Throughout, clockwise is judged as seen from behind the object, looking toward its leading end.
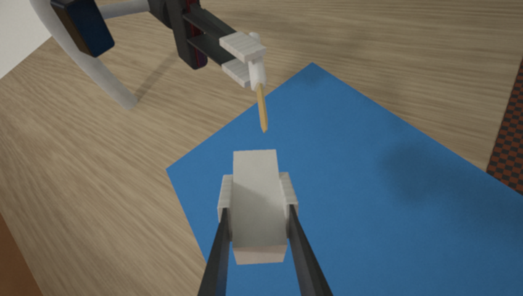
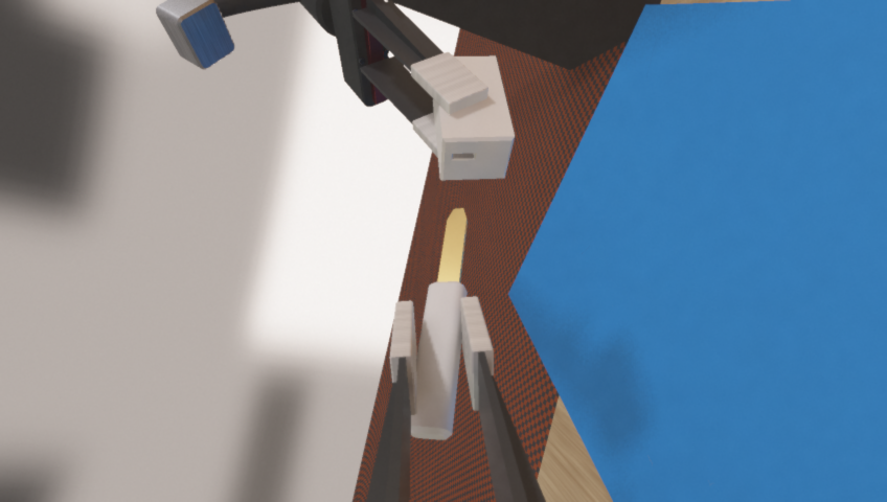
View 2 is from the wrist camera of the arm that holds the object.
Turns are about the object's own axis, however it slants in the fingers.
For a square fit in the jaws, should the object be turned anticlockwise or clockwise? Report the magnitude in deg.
15° clockwise
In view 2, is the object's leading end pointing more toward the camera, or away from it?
Away
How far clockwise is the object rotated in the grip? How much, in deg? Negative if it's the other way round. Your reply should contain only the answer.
-15
